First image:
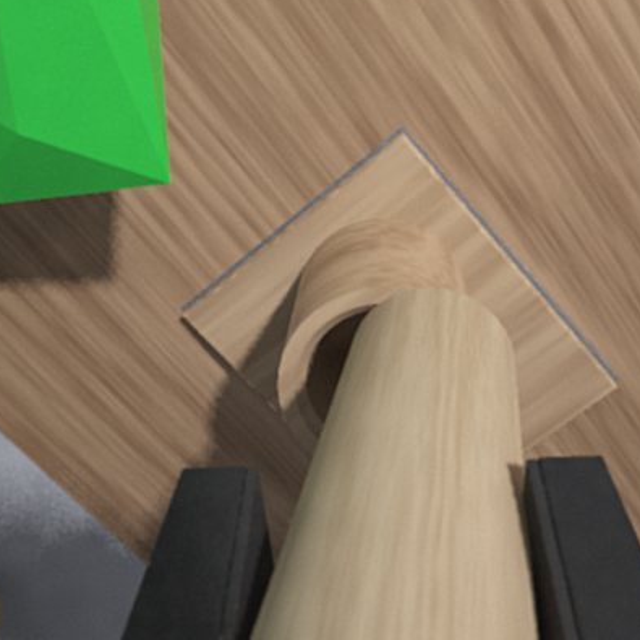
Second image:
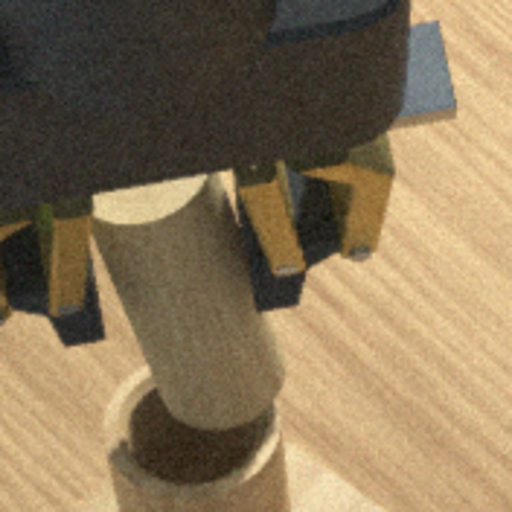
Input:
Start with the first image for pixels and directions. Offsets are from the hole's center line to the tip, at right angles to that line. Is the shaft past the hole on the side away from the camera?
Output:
No
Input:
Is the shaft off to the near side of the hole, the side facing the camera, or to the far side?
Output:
near
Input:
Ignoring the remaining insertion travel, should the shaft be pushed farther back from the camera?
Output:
Yes.
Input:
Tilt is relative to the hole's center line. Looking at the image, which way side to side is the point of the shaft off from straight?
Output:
Right
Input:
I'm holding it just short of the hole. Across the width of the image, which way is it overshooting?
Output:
To the right.
